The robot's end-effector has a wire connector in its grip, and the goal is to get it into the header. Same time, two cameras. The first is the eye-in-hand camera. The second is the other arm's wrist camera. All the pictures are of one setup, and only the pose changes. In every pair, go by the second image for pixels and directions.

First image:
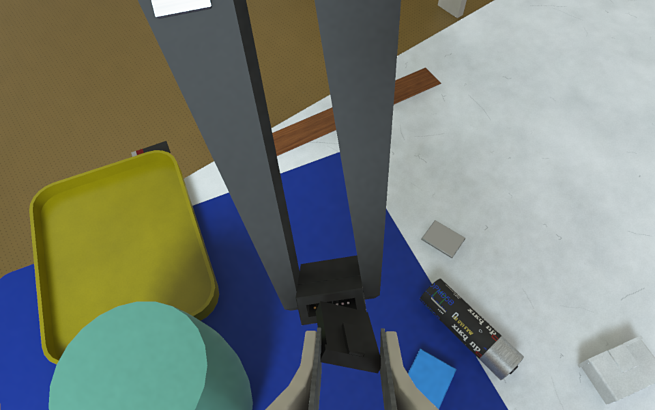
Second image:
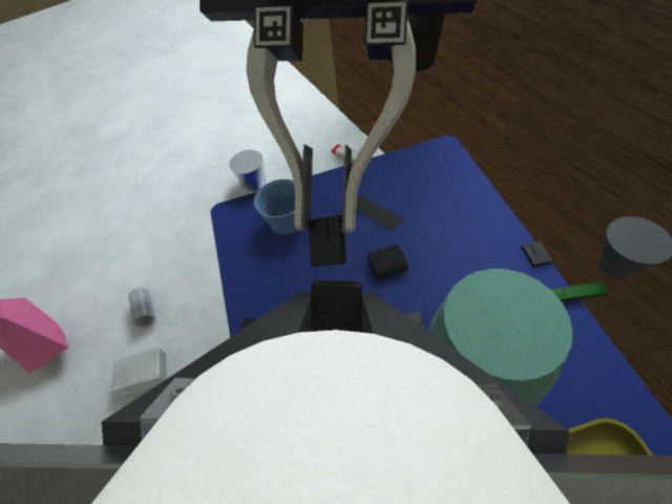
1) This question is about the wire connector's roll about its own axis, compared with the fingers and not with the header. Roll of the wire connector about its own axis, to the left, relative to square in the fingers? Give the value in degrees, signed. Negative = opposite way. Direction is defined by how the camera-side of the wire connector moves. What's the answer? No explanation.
22
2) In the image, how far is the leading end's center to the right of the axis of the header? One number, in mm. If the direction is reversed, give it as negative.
-4.0
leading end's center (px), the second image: (328, 265)
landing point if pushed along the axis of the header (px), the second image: (328, 283)

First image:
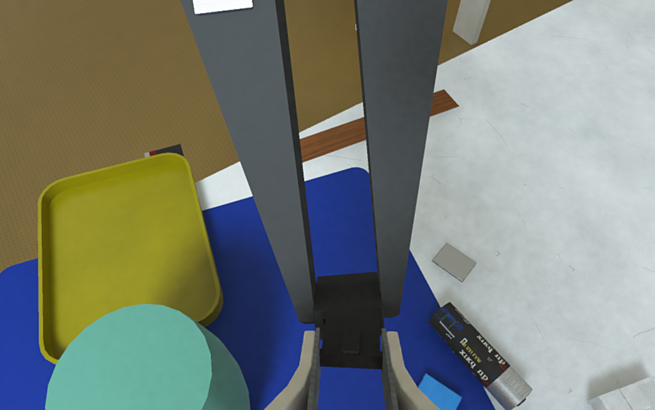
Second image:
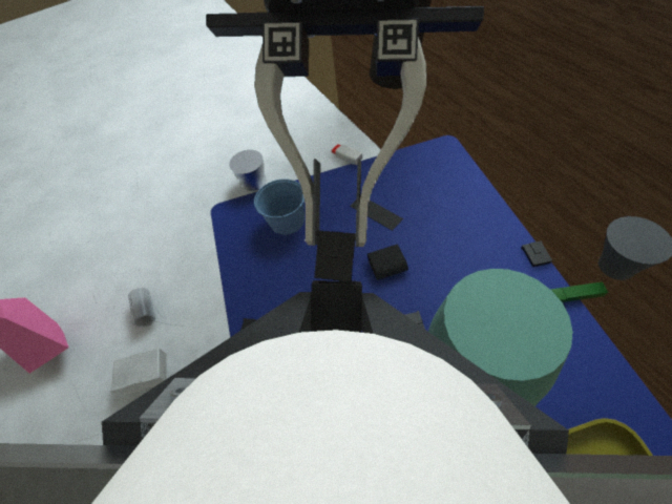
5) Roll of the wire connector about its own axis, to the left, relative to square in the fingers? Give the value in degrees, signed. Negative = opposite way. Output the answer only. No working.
0
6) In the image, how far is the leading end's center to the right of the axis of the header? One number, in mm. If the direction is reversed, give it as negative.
-1.9
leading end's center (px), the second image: (332, 280)
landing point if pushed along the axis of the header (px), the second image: (332, 284)
